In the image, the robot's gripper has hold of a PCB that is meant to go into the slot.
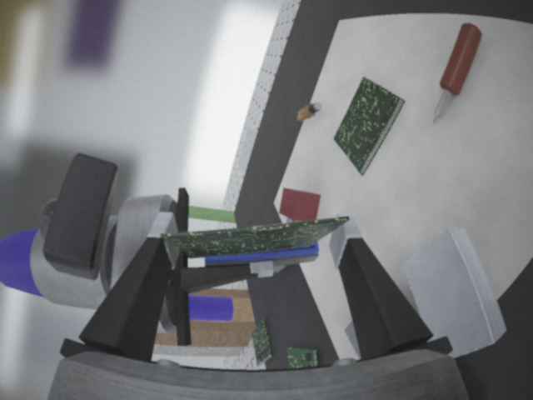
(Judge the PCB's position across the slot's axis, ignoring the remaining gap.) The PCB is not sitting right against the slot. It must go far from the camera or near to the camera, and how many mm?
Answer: Far from the camera, by 4.7 mm.
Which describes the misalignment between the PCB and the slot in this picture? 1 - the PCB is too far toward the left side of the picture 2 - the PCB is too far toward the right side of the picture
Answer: 1
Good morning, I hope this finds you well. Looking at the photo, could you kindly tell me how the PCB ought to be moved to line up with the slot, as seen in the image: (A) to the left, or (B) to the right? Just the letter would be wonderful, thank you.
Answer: B
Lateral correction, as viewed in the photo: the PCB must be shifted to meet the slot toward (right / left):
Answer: Right
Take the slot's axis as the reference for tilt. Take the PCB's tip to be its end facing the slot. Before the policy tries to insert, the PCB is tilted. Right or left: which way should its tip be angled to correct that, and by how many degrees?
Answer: Right, 2 degrees
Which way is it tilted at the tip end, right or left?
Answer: left
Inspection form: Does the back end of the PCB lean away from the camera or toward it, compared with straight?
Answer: The back end leans 9° toward the camera.
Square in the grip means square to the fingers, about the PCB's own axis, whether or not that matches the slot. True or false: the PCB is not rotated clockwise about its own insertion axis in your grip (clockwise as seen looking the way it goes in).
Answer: True
